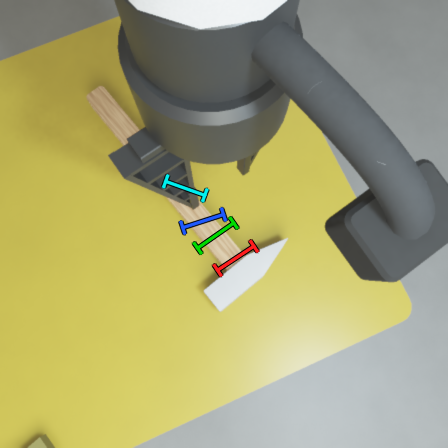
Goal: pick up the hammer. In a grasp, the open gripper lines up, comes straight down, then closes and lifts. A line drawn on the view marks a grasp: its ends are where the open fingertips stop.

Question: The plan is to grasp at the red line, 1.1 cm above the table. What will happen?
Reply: It's held firmly, and lifts cleanly.
